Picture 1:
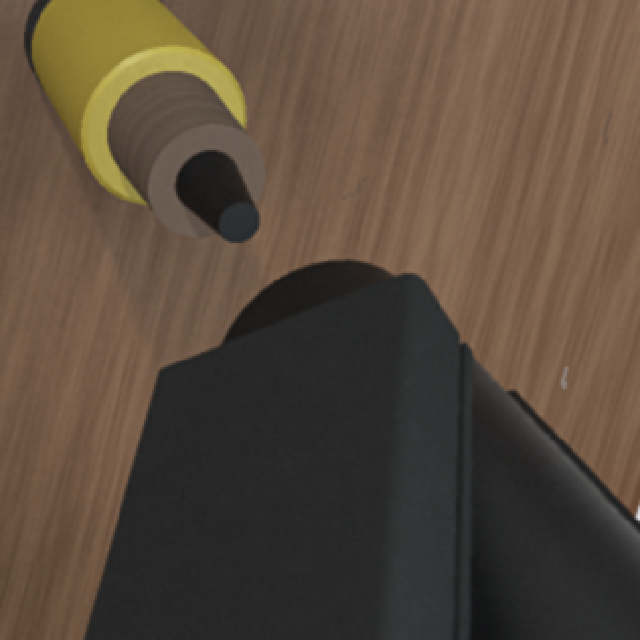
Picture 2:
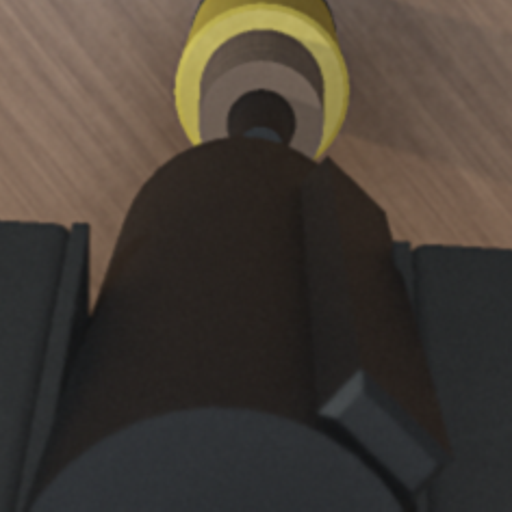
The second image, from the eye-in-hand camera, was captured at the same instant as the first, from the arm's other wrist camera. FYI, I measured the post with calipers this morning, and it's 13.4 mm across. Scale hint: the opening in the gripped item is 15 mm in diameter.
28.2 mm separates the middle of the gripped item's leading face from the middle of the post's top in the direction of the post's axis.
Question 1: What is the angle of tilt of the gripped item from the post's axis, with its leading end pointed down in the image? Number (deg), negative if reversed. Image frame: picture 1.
0
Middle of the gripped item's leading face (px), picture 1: (322, 364)
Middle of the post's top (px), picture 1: (239, 223)
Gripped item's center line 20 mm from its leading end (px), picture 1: (427, 510)
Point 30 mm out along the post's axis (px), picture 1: (353, 372)
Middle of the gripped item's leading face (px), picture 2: (240, 258)
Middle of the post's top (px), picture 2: (260, 149)
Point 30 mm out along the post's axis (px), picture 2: (258, 245)
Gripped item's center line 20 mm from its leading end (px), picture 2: (233, 358)
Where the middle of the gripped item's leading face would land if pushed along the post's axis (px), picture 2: (246, 165)
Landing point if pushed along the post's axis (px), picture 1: (220, 224)
